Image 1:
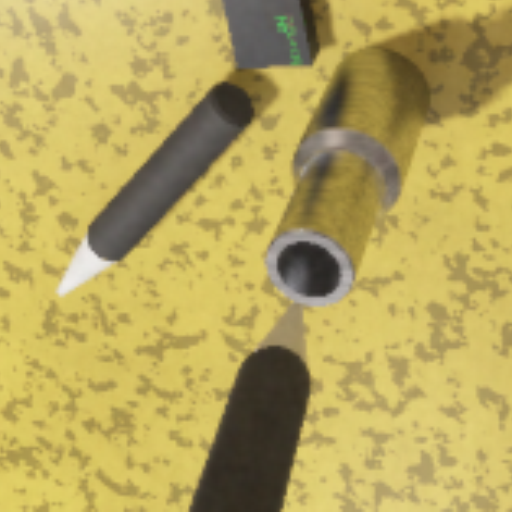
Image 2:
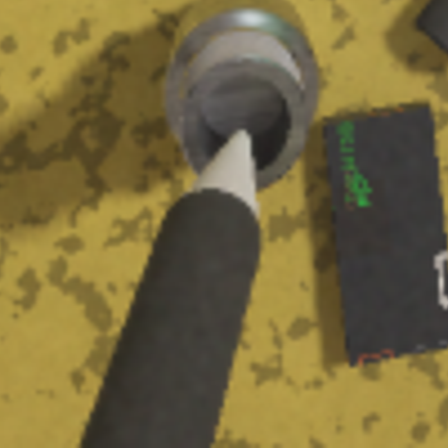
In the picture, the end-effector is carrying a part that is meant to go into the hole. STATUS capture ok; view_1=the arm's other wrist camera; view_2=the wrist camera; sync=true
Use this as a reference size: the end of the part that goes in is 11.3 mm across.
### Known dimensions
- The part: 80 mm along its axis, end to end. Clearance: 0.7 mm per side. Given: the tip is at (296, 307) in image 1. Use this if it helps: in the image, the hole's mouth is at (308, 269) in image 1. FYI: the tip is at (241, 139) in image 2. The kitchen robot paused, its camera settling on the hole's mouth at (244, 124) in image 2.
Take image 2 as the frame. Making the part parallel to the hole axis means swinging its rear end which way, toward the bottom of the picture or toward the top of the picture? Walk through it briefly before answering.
Tip at (241, 139)
50 mm back along its center line: (166, 382)
If it were straight, that would be at (245, 240)
The difference has a component of 146.8 px toward the bottom of the picture
At about 10.9 px/mm, that's 146.8 / 10.9 = 13.5 mm
Its rear end leans asin(13.5 / 50) = 16° that way, so its tip points toward the top of the picture
So: up
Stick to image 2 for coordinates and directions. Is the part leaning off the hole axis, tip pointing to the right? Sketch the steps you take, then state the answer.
Tip at (241, 139)
50 mm back along its center line: (166, 382)
If it were straight, that would be at (245, 240)
The difference has a component of 74.9 px to the left
At about 9.96 px/mm, that's 74.9 / 9.96 = 7.5 mm
Its rear end leans asin(7.5 / 50) = 9° that way, so its tip points to the right
So: yes
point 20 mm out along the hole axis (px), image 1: (275, 352)
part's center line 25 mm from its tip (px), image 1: (272, 387)
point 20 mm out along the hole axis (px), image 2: (245, 156)
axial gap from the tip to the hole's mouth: 9.6 mm
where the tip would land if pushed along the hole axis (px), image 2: (240, 124)
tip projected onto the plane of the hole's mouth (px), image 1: (311, 269)
